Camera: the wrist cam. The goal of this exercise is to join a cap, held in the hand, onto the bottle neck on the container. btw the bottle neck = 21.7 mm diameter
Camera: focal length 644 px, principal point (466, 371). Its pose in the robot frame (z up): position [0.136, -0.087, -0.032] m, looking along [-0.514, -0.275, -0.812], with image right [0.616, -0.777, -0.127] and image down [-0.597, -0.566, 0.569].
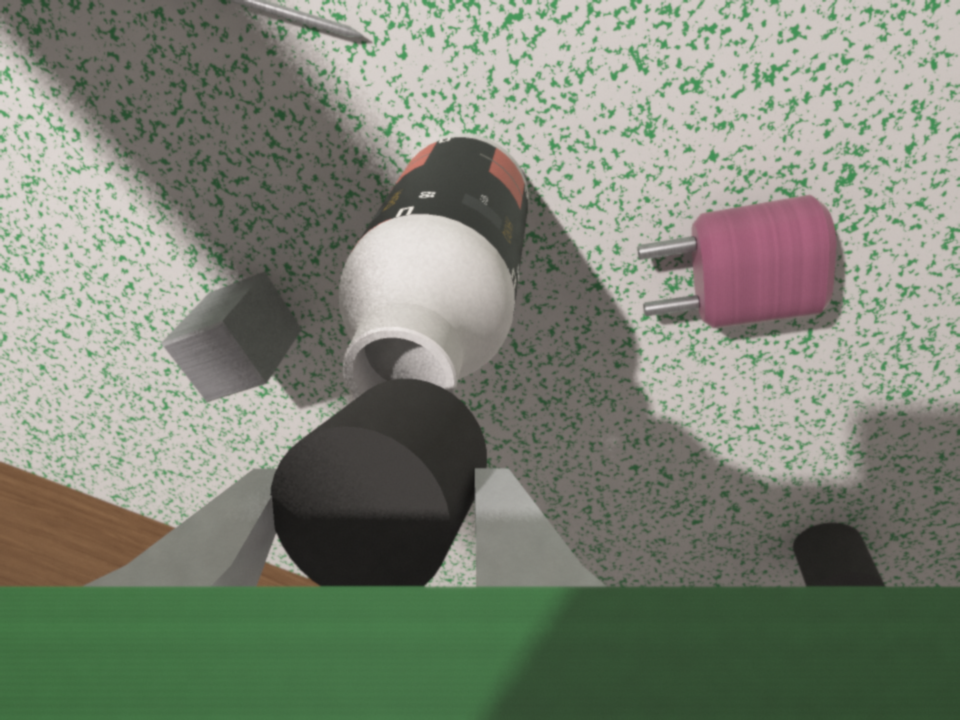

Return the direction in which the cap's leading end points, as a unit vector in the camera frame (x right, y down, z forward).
[0.23, -0.25, 0.94]
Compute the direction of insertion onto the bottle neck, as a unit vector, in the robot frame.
[0.00, 0.00, -1.00]
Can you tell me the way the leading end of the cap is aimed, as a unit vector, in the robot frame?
[-0.19, -0.30, -0.94]
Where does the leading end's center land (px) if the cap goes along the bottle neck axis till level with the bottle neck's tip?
(429, 393)
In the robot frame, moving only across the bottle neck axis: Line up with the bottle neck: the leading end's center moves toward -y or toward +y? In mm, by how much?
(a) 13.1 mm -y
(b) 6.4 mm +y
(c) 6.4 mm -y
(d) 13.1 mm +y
b
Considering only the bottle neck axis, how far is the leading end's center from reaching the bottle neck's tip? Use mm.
16.2 mm
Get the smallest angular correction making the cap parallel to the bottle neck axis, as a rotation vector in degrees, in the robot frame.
[17, -11, 0]
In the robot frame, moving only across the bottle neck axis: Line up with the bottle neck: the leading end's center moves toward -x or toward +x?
-x
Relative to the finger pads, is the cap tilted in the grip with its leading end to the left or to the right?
Right
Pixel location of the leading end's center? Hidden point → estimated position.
(412, 451)
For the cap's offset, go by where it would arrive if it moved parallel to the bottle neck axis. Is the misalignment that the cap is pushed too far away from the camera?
Yes
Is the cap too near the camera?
No
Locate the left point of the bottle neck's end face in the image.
(345, 360)
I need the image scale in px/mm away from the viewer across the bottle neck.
4.2
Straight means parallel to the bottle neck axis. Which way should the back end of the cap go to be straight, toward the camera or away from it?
Away from the camera, by 17°.
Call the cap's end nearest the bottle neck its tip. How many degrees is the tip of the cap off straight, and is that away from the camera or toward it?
17°, away from the camera
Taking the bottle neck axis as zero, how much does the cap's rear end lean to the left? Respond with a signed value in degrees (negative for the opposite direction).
12
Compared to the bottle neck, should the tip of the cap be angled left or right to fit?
Left.
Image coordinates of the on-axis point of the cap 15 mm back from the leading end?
(381, 489)
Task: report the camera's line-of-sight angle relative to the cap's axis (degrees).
28
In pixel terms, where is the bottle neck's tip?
(398, 377)
